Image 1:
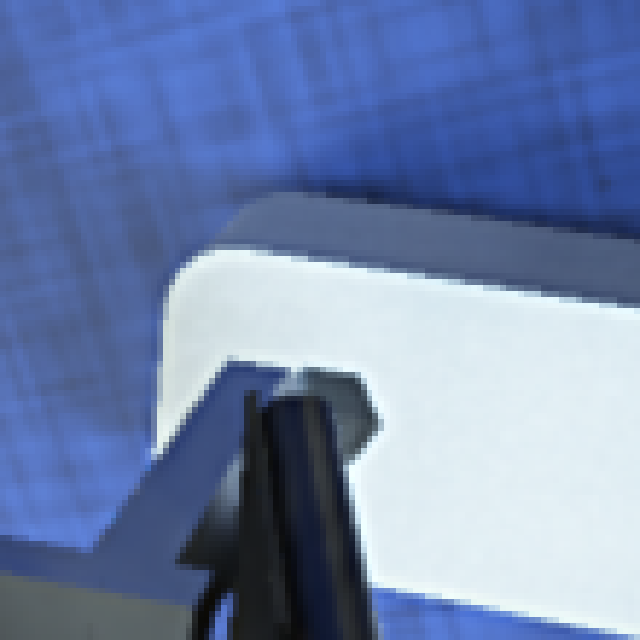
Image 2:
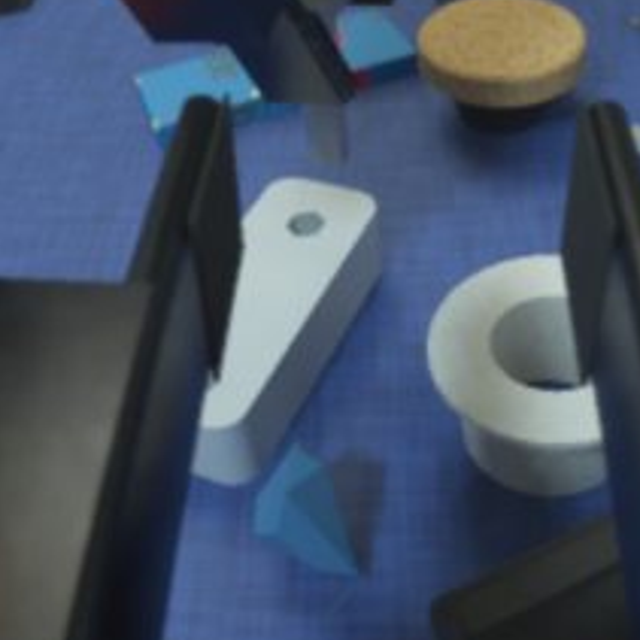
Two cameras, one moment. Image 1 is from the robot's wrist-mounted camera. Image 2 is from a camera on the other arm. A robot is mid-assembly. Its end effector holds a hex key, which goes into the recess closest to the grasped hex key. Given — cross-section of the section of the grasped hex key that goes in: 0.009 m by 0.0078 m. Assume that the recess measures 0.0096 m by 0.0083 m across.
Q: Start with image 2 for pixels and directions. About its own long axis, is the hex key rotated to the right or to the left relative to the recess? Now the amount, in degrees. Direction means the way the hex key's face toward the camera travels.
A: 0°
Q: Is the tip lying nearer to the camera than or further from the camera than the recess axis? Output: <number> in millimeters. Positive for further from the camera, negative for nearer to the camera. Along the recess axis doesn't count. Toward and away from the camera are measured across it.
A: -2.3
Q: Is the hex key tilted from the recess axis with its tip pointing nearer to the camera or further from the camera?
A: Further
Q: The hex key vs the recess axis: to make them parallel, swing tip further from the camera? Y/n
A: No
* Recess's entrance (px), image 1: (326, 416)
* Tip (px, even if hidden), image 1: (255, 410)
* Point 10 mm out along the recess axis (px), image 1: (299, 461)
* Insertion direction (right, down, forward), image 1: [0.31, -0.38, 0.87]
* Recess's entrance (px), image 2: (305, 224)
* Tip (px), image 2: (329, 159)
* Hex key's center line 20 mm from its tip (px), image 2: (320, 83)
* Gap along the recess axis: 19.0 mm
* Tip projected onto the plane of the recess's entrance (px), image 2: (338, 226)
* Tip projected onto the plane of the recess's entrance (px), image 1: (313, 328)
